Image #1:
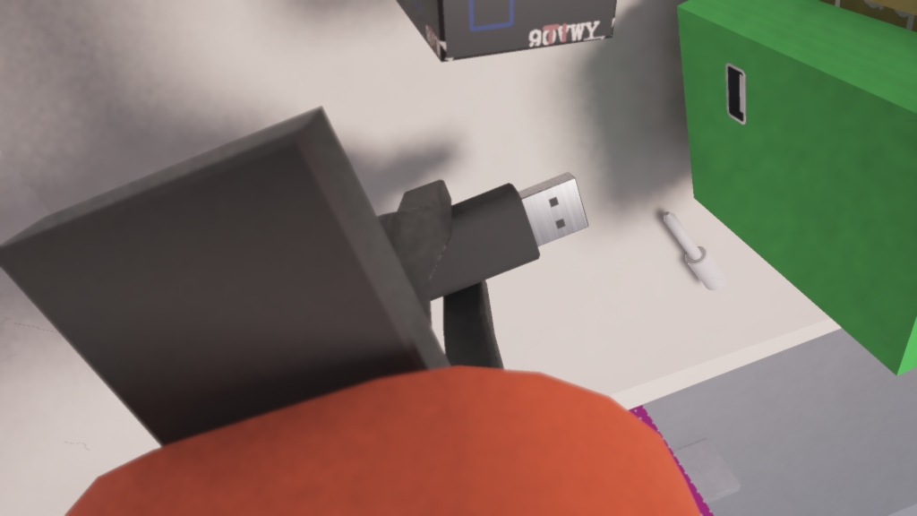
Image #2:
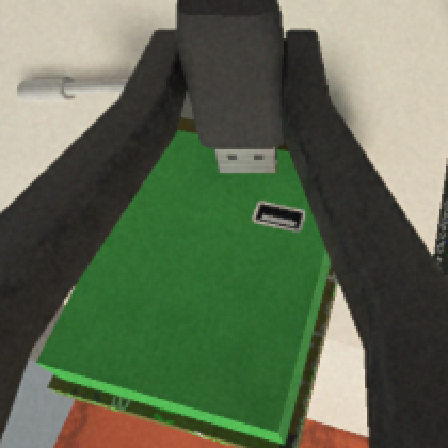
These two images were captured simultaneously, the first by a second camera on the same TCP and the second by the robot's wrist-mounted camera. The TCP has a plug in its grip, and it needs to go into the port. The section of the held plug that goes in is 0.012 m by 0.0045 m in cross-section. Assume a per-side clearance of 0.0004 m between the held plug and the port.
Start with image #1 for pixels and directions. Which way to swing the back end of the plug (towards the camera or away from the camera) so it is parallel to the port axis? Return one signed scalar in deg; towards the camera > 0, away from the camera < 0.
1
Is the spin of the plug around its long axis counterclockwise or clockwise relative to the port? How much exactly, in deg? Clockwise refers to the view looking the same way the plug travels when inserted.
Counterclockwise, 15°
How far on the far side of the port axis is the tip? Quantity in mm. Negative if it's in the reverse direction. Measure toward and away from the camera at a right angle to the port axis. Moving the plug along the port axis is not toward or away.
-7.9
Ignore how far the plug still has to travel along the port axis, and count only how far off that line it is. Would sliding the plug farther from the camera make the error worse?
No
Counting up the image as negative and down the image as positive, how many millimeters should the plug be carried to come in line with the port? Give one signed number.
-5.7 mm
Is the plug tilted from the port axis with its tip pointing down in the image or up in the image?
Down
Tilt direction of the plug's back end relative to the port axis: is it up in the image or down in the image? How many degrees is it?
Up, 4°
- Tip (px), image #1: (579, 199)
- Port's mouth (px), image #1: (735, 94)
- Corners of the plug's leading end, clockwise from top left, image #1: (568, 170), (575, 177), (589, 227), (582, 219)
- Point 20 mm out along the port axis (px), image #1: (655, 133)
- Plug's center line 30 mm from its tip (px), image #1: (447, 251)
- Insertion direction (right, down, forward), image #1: [0.90, -0.44, -0.02]
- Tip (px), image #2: (248, 164)
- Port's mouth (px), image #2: (279, 216)
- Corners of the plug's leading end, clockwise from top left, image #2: (221, 155), (277, 155), (276, 173), (218, 173)
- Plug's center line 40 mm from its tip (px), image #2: (229, 23)
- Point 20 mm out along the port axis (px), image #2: (271, 180)
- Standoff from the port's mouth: 43.5 mm
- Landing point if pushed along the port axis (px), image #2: (271, 249)
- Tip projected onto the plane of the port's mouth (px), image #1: (766, 108)
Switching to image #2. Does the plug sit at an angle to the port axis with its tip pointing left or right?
Left
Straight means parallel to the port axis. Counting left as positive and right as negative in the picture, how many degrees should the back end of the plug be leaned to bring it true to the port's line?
4°
